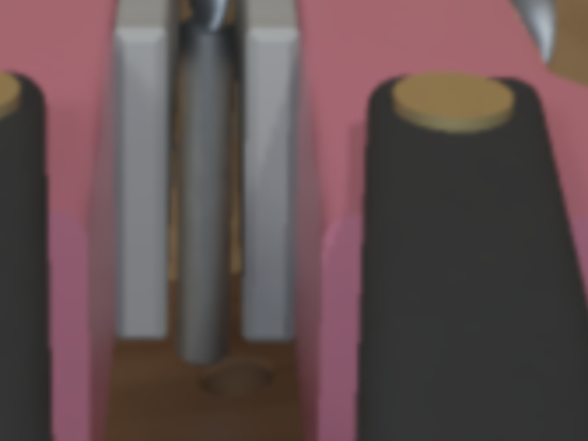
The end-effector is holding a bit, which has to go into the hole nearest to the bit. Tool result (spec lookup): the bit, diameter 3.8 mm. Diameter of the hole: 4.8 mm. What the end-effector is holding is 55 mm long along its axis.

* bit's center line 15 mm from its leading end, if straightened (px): x=172, y=155

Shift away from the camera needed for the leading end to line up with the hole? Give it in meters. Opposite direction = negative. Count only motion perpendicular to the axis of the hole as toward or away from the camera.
-0.0005

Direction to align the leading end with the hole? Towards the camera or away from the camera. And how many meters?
0.0005 m towards
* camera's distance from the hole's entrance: 13.6 cm
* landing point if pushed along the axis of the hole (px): x=205, y=377
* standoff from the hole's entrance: 0.0017 m
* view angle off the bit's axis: 61°
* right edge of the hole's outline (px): x=270, y=370
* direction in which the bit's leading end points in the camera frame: [-0.01, 0.98, 0.20]
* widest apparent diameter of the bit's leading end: 54 px
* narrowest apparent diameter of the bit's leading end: 27 px
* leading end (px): x=202, y=354
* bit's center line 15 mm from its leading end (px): x=205, y=154
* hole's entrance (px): x=236, y=375
